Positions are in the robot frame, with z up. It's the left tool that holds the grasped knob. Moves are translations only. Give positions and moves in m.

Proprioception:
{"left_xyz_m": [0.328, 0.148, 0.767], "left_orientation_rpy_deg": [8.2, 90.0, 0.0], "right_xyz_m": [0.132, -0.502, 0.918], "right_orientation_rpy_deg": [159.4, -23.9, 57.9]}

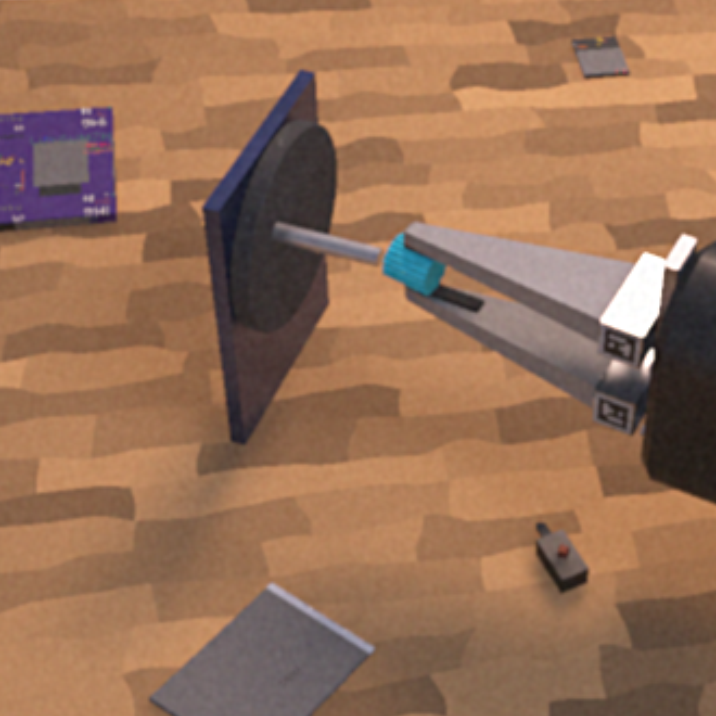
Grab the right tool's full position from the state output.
[0.132, -0.502, 0.918]
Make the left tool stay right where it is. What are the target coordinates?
[0.328, 0.148, 0.767]
